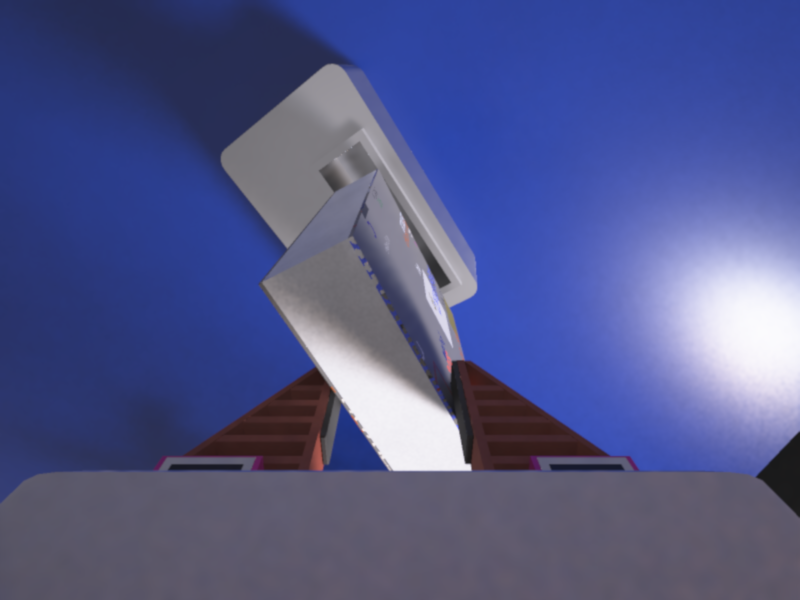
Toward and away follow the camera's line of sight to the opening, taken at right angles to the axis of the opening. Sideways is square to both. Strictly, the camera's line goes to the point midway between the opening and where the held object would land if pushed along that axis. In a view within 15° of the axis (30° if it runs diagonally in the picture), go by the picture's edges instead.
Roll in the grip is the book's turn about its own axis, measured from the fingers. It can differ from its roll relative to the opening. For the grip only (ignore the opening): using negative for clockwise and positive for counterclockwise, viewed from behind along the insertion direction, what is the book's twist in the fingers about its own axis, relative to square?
27°
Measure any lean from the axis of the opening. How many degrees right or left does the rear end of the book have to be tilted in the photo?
5° left.
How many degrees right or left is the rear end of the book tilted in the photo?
5° right.
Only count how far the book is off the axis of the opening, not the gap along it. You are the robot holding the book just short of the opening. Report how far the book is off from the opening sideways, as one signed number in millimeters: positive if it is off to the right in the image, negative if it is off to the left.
+8.3 mm
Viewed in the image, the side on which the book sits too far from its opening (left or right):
Right
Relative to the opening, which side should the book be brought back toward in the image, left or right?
Left
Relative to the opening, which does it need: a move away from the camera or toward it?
toward
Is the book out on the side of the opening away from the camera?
Yes
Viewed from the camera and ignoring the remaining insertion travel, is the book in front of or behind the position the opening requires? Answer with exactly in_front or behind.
behind
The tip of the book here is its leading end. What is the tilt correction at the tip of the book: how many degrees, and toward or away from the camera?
7° toward the camera
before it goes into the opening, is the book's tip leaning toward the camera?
no
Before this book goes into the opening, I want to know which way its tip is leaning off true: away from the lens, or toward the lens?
Away from the lens
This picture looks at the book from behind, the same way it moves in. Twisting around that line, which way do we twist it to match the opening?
Counterclockwise.
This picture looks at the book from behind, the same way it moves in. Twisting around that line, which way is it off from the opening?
Clockwise.
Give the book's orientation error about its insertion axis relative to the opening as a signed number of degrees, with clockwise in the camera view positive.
6°
